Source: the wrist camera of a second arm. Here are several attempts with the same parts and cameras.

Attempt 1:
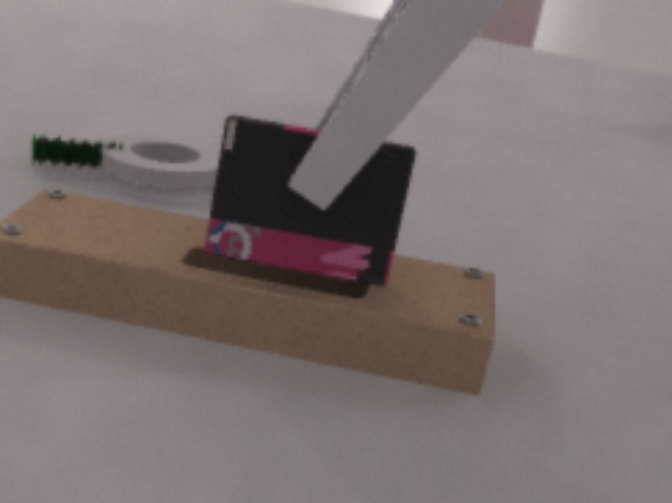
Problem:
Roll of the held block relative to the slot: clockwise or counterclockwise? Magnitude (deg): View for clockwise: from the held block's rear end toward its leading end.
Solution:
Counterclockwise, 5°

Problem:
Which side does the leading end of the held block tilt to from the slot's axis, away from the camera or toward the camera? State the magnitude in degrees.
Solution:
Toward, 10°

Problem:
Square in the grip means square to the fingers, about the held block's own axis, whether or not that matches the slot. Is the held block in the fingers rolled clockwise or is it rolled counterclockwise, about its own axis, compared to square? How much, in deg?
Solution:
0°

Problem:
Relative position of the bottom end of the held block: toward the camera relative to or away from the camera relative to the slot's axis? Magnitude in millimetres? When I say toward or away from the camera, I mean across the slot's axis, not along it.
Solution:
Toward, 0.2 mm

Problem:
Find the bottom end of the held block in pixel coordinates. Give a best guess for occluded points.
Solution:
[295, 265]

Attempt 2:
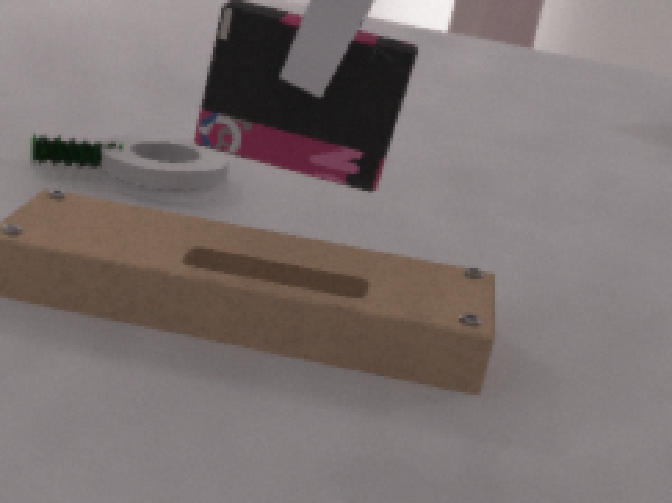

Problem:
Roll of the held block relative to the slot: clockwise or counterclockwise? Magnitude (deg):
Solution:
Counterclockwise, 2°

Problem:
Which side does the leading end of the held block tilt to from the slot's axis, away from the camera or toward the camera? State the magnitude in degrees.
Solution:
0°

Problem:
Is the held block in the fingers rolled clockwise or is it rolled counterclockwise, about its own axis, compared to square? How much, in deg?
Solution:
0°

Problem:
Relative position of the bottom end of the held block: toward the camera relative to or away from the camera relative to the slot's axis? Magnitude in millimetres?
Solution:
Away, 5.5 mm

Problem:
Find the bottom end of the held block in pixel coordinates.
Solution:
[286, 161]
